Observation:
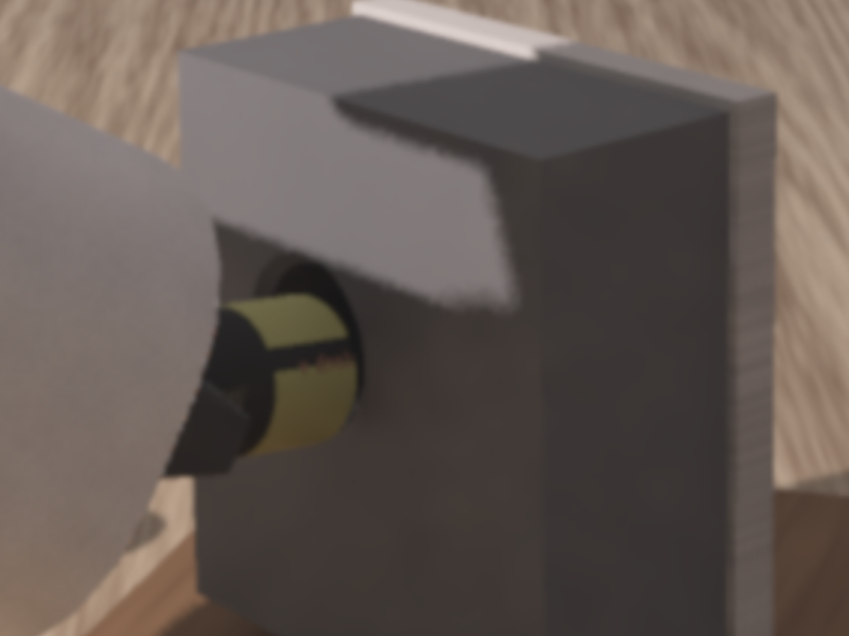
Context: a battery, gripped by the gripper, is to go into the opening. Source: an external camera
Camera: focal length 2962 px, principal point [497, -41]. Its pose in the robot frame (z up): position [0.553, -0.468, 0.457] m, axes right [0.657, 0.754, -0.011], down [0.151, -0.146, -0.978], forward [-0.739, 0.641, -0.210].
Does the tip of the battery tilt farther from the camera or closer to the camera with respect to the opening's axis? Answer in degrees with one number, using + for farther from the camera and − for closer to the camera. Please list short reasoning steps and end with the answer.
If it were straight, the battery would be seen about 56° from end-on
It's seen about 47° from end-on
Its back end leans 56 - 47 = 9° closer to the camera, so its tip points farther from the camera
Final answer: 9

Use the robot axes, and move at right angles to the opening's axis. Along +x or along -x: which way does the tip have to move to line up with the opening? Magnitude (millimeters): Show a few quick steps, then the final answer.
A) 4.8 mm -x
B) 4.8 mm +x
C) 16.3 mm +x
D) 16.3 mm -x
Move down in the image ≈ -3.6 mm, along [0.41, 0.00, -0.91]
Move farther from the camera ≈ 3.6 mm, along [-0.91, 0.00, -0.41]
x: -3.6 × 0.41 + 3.6 × -0.91 = -4.8 mm
Final answer: A

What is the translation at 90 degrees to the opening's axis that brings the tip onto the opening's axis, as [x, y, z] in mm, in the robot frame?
[-4.7, 0.0, 1.8]

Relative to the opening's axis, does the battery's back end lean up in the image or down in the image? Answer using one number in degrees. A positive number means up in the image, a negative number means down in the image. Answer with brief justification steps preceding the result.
Tip at [305, 369]
10 mm back along its center line: [252, 377]
If it were straight, that would be at [247, 386]
The difference has a component of 7.1 px up in the image
At about 7.28 px/mm, that's 7.1 / 7.28 = 1.0 mm
Its back end leans asin(1.0 / 10) = 6° that way, so its tip points down in the image
Final answer: 6

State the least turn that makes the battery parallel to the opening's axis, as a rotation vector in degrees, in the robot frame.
[9, 0, -6]

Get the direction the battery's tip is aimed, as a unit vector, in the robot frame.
[-0.10, 0.98, -0.15]

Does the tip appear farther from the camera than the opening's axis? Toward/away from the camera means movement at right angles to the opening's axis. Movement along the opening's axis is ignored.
No

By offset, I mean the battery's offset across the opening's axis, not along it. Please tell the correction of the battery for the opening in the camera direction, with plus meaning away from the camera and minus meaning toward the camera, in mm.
+3.6 mm
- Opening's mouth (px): [306, 342]
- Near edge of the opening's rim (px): [350, 329]
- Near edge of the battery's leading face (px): [355, 356]
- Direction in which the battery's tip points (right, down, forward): [0.68, -0.01, 0.74]
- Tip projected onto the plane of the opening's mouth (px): [327, 363]
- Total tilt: 10 deg
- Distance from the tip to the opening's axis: 5.0 mm
